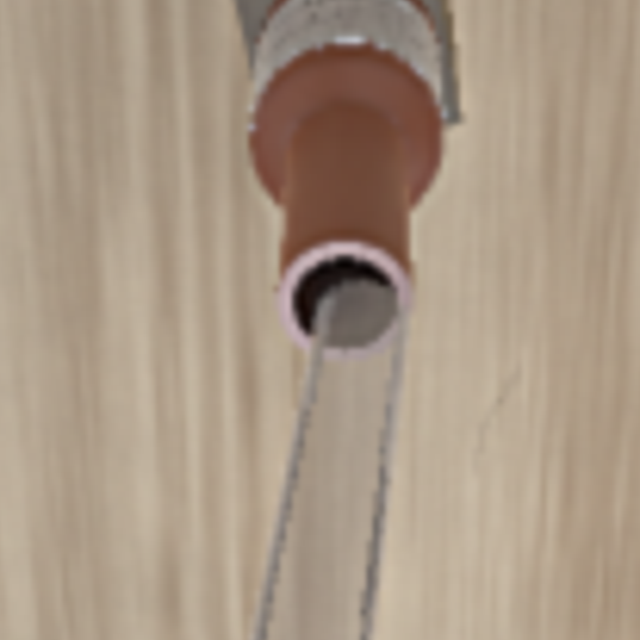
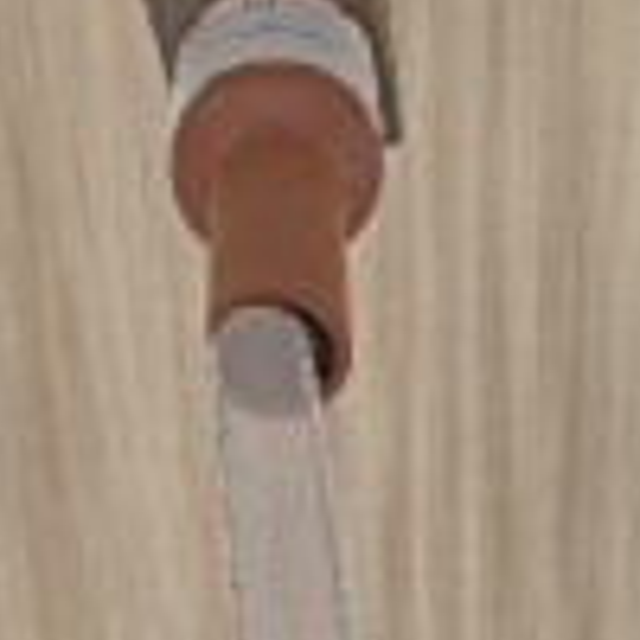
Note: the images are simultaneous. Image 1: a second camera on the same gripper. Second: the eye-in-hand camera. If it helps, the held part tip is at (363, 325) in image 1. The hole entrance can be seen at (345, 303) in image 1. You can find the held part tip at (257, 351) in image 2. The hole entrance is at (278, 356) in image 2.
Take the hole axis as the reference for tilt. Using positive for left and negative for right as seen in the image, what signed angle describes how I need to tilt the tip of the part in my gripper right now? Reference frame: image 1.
4°
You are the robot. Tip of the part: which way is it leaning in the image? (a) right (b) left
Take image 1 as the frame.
a
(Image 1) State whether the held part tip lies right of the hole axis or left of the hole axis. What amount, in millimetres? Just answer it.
Right, 1.7 mm
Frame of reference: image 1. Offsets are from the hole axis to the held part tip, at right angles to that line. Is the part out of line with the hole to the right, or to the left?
right
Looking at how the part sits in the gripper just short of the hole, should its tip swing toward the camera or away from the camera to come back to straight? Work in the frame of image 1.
Its tip should swing 5° toward the camera.
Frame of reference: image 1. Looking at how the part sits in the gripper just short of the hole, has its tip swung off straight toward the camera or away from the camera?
Its tip has swung 5° away from the camera.
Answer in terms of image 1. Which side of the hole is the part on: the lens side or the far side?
the far side
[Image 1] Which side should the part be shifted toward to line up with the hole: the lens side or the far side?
the lens side
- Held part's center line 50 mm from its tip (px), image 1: (318, 600)
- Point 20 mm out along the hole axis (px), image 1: (343, 414)
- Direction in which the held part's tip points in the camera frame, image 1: [0.11, -0.49, 0.86]
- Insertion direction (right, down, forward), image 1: [0.04, -0.57, 0.82]
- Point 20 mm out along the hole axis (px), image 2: (280, 483)
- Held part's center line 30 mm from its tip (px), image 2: (286, 577)
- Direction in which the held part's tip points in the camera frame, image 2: [-0.11, -0.71, 0.70]
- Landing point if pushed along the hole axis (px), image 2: (258, 342)
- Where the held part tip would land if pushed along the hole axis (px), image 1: (363, 316)
